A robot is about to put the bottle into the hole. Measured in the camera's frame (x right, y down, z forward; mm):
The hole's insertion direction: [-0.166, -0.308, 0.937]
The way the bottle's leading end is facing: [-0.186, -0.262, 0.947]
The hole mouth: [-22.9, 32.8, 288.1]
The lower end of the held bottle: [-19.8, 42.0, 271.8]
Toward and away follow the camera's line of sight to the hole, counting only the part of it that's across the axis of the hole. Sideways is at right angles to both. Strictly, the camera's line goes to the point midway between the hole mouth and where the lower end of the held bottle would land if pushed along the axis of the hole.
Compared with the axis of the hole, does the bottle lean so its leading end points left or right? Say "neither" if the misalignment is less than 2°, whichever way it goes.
neither

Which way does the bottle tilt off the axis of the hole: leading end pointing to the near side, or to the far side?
Far side

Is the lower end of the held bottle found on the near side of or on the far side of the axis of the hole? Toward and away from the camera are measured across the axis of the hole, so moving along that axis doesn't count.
Far side
